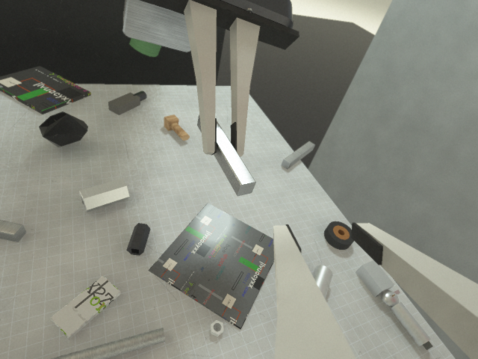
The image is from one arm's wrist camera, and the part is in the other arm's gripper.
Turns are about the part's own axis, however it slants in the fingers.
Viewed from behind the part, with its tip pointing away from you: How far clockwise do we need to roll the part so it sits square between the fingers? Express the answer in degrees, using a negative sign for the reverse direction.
-10
